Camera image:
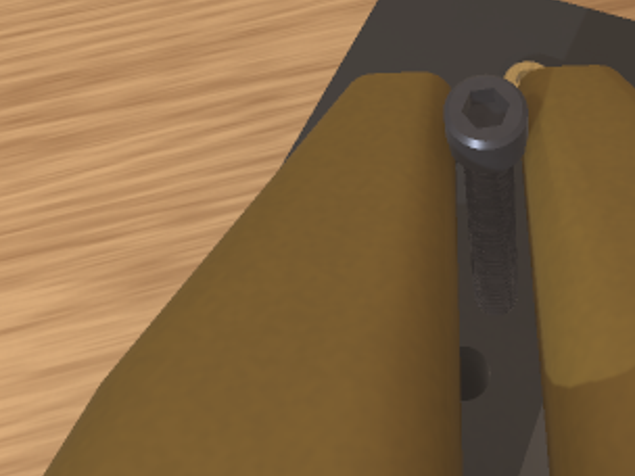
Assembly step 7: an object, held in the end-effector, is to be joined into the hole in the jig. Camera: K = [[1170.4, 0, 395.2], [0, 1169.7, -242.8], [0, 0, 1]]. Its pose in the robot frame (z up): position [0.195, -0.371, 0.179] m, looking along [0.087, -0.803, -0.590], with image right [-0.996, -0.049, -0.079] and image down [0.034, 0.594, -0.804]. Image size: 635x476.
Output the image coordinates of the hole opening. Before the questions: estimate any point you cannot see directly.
[463, 372]

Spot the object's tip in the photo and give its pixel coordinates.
[495, 294]

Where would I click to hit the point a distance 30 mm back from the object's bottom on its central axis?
[485, 110]

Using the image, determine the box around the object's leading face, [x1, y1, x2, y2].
[474, 273, 517, 316]

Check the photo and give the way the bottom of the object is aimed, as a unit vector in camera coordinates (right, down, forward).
[0.08, 0.75, 0.66]

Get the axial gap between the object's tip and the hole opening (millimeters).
13 mm

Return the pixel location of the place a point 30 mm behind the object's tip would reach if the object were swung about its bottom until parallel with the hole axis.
[484, 81]

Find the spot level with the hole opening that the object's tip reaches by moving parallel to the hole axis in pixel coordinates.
[499, 364]

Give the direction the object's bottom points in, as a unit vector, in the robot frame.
[0.00, -0.09, -1.00]

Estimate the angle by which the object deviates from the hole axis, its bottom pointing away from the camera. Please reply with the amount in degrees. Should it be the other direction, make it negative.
5

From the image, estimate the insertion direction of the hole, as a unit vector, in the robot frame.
[0.00, 0.00, -1.00]

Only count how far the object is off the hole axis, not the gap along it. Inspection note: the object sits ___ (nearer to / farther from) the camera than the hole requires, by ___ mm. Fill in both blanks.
Farther from, 1 mm

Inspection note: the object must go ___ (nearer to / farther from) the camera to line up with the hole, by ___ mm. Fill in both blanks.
Nearer to, 1 mm

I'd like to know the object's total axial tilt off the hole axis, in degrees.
5°
